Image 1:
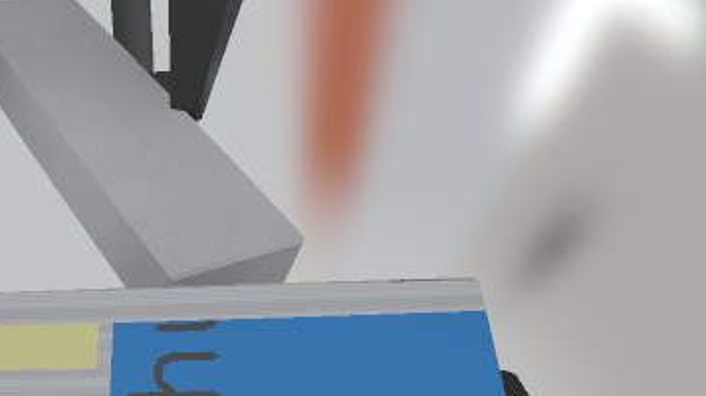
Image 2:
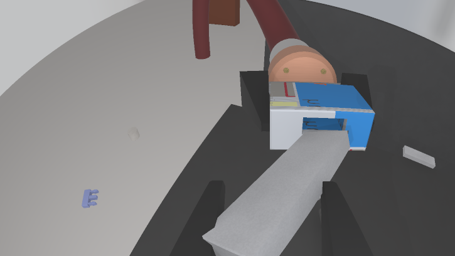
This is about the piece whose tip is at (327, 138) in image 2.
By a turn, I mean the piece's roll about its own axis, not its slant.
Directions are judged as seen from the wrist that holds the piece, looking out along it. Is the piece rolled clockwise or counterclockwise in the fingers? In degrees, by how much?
21° counterclockwise

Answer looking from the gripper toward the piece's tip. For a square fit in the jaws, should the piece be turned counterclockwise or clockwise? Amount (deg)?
21° clockwise

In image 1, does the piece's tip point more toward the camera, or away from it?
Toward
